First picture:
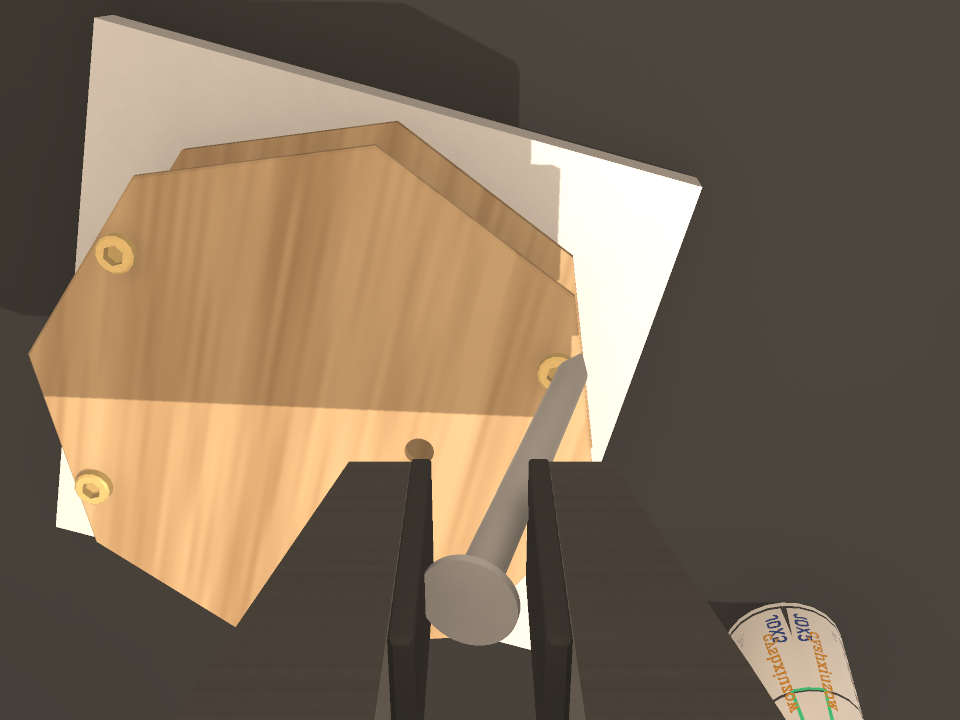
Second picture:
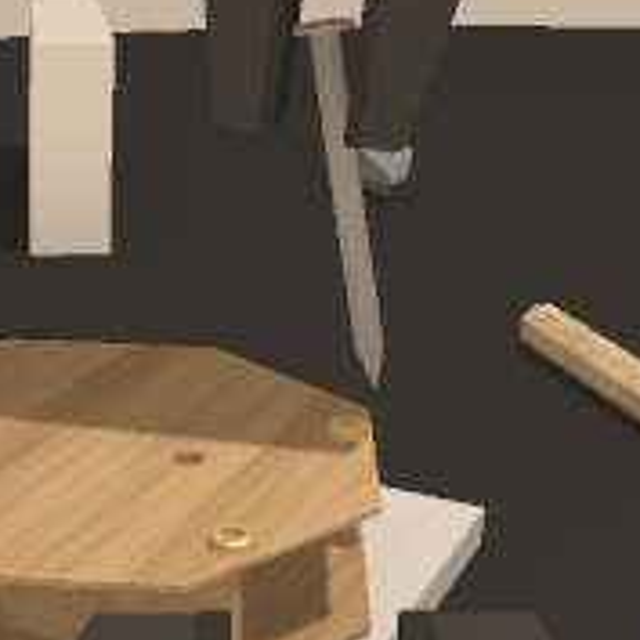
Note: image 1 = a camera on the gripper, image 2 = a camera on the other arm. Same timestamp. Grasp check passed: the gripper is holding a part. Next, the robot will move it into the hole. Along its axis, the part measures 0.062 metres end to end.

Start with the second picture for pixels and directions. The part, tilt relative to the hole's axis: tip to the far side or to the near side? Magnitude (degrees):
1° to the near side
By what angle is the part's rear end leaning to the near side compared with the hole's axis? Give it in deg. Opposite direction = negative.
-1
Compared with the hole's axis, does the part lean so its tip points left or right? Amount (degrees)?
12° right
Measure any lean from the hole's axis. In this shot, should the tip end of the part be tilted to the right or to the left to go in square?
It should be tilted to the left.
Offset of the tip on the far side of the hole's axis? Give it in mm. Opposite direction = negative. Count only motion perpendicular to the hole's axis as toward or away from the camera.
19.3
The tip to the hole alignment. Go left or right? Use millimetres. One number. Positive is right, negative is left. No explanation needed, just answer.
-30.1
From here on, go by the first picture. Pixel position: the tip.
(580, 355)
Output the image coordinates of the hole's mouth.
(419, 451)
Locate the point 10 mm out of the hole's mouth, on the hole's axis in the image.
(411, 480)
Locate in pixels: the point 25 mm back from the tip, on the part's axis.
(547, 429)
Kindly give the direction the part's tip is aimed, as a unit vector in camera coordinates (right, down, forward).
[0.28, -0.41, 0.87]
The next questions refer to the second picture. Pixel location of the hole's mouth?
(188, 458)
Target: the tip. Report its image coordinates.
(374, 385)
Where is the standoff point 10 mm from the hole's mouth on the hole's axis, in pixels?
(190, 399)
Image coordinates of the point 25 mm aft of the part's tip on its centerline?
(354, 245)
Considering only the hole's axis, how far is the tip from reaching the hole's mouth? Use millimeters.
6.9 mm
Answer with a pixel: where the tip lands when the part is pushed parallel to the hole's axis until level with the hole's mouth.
(372, 423)
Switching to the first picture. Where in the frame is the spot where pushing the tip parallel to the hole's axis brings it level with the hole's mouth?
(579, 338)
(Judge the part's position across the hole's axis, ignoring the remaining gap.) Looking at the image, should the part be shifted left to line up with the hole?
Yes
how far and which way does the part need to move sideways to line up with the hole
24.8 mm left
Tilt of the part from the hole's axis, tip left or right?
Right
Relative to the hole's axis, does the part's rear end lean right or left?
Left
